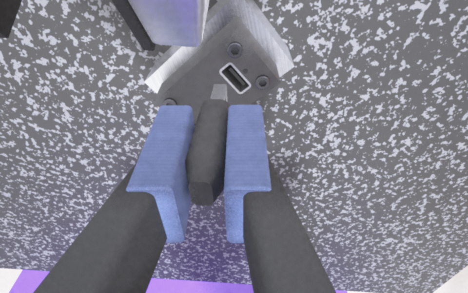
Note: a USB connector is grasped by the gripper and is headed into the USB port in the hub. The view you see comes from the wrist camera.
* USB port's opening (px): [235, 78]
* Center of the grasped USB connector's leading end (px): [221, 98]
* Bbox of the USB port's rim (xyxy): [220, 64, 249, 92]
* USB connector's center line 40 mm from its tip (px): [203, 183]
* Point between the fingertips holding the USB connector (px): [212, 132]
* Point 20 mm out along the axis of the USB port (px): [234, 103]
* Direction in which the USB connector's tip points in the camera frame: [0.08, -0.68, 0.73]
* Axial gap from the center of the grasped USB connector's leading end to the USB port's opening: 20 mm
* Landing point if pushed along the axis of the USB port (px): [223, 74]
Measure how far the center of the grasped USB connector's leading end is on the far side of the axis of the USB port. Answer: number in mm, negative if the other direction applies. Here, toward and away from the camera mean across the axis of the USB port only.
-2
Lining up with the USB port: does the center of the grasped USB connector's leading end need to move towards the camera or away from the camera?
Away
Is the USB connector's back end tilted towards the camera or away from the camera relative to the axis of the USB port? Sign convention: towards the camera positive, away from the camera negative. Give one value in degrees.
-3.4
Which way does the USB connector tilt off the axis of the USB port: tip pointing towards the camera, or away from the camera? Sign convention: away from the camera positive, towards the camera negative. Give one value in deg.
-3.4
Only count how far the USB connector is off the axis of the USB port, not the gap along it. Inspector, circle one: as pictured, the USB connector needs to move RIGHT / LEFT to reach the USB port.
Right
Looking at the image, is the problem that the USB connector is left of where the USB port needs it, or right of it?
It's left of it.
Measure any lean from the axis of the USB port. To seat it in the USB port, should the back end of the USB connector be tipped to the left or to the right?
right
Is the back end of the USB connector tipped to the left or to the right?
left
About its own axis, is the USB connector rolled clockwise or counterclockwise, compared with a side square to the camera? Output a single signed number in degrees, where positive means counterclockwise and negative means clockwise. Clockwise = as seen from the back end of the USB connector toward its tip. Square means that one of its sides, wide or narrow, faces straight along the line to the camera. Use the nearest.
13.0
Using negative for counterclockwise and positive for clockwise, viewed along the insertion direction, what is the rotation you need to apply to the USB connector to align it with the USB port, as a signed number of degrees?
-39.4°
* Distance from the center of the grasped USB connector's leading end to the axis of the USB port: 5 mm
